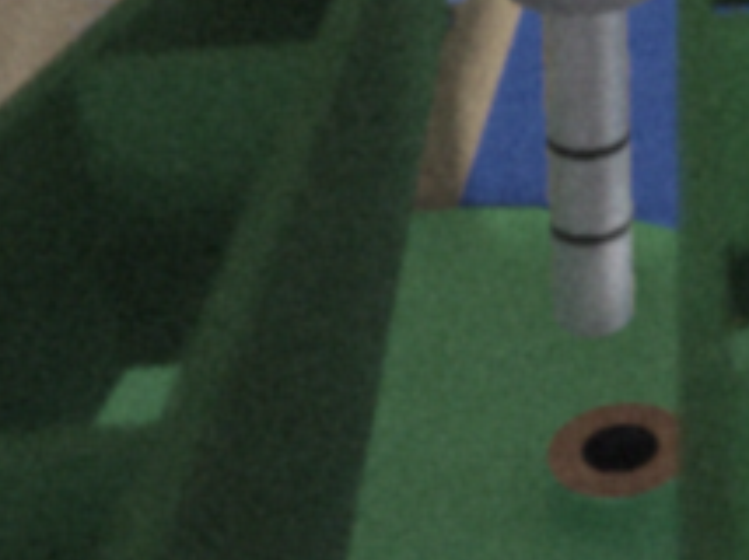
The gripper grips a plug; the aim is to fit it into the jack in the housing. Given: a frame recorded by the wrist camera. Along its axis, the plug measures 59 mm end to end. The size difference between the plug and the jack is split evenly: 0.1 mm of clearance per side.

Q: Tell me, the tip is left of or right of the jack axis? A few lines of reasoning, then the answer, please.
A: Tip at [593, 322], jack at [620, 448]
Gap along the axis ≈ 13.8 mm
Pushed straight in, it lands at [603, 466]
Its miss has a component of 18.0 px left
Scale that way ≈ 12.29 px/mm
Offset = 18.0 / 12.29 = 1.5 mm
Answer: left
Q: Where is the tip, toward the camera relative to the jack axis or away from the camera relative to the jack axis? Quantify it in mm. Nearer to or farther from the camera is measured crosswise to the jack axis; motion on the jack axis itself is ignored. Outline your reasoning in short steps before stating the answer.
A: Tip at [593, 322], jack at [620, 448]
Gap along the axis ≈ 13.8 mm
Pushed straight in, it lands at [603, 466]
Its miss has a component of 15.3 px toward the camera
Scale that way ≈ 7.9 px/mm
Offset = 15.3 / 7.9 = 1.9 mm
Answer: toward, 1.9 mm
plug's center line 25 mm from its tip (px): [584, 40]
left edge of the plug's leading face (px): [565, 324]
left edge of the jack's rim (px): [580, 453]
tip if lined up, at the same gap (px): [611, 305]
